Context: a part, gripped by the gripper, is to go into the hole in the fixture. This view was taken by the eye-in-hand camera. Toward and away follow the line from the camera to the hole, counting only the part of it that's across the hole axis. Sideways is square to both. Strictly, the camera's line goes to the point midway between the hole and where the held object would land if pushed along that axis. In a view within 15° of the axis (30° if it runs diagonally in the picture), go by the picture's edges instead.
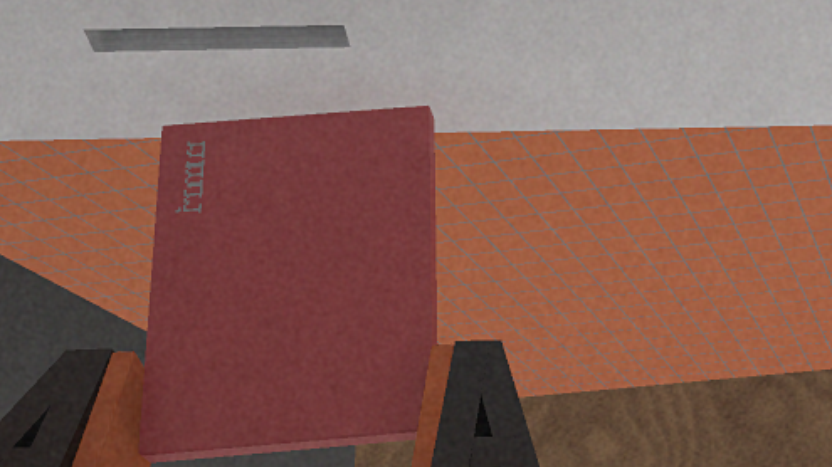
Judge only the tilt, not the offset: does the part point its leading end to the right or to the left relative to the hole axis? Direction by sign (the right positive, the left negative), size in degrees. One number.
-13
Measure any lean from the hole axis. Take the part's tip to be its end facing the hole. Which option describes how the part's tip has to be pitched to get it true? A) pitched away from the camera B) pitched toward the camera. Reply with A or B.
A
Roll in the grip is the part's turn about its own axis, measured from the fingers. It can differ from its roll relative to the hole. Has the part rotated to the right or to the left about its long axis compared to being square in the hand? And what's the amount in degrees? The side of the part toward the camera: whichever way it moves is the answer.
Right, 1°
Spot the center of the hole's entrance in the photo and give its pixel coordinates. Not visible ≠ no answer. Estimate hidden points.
(218, 38)
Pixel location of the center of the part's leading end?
(300, 120)
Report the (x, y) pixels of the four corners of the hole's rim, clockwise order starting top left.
(83, 29), (343, 24), (350, 47), (94, 52)
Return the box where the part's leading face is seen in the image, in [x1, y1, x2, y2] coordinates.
[162, 103, 434, 137]
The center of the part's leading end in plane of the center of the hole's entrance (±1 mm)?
No
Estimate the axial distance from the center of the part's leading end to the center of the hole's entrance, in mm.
9.1 mm
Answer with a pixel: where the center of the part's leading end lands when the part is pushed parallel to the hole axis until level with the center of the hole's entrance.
(319, 61)
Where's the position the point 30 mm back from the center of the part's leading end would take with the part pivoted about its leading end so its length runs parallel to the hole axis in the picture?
(221, 364)
